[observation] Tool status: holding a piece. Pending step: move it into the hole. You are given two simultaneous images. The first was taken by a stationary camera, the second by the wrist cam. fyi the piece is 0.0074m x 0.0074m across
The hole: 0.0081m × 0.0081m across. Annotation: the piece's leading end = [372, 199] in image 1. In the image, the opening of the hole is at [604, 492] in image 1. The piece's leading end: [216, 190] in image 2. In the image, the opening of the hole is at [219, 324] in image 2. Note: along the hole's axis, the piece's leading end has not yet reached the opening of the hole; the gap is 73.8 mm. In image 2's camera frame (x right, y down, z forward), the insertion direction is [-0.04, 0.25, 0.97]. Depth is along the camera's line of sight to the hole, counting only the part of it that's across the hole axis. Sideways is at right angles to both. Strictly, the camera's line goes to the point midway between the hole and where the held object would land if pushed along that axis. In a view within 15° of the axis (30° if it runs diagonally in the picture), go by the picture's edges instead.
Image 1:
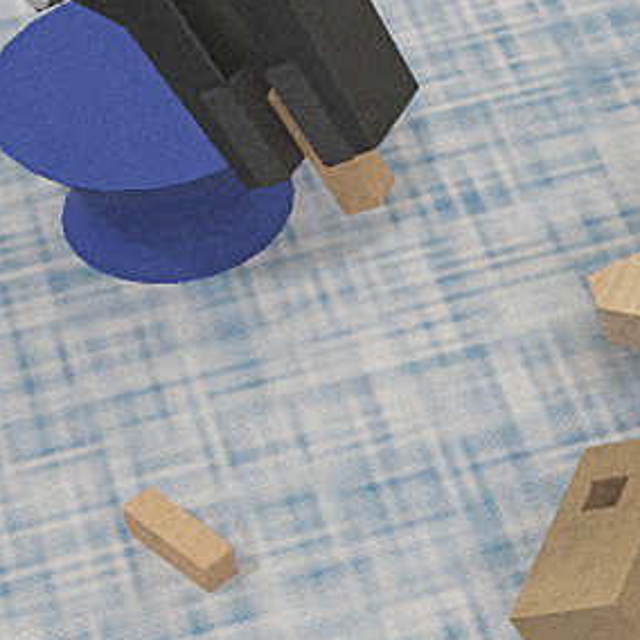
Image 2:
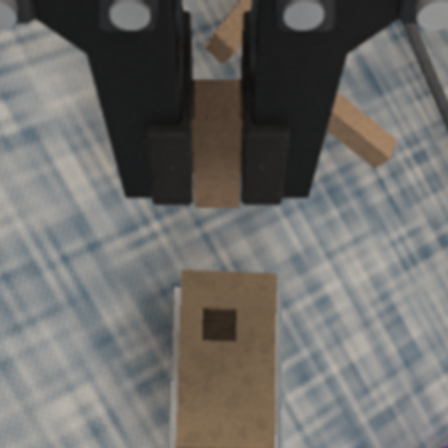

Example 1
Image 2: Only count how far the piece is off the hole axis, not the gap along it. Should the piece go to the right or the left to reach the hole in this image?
The right

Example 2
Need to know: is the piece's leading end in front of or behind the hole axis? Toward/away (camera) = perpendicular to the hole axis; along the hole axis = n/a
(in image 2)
in front

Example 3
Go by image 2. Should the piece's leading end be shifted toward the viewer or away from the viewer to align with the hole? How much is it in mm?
away, 3 mm

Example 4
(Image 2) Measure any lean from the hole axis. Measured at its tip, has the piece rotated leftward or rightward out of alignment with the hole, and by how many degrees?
Rightward, 2.6°

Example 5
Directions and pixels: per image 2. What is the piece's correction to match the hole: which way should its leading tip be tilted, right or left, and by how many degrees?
Left, 2.6 degrees

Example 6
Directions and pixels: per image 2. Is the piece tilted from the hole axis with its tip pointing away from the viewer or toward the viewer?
toward

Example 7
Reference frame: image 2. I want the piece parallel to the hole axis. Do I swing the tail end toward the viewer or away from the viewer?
toward
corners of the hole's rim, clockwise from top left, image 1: [592, 479], [628, 473], [615, 504], [579, 510]
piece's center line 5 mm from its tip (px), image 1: [356, 175]
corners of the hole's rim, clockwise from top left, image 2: [202, 308], [236, 309], [235, 341], [201, 340]
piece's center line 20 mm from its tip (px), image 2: [216, 117]
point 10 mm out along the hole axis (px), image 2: [220, 309]
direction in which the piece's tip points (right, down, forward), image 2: [0.00, 0.33, 0.94]
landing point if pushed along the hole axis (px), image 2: [205, 336]
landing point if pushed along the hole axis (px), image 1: [584, 506]
